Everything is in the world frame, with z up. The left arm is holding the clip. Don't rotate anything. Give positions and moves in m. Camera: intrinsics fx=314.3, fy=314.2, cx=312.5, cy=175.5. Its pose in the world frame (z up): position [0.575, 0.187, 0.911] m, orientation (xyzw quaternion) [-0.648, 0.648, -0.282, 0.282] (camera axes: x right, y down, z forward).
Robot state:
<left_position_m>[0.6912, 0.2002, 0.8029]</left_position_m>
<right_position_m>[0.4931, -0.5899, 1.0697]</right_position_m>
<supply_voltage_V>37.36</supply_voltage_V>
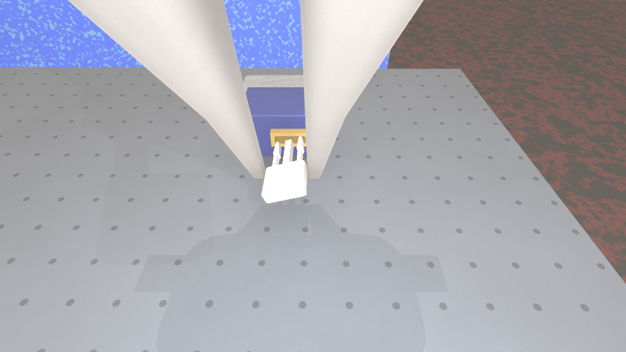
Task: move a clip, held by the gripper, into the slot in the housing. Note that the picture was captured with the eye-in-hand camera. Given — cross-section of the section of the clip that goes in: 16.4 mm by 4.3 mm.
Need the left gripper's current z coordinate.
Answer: 0.8029
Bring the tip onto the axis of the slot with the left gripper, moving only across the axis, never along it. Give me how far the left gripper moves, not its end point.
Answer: [0.0000, 0.0000, -0.0003]
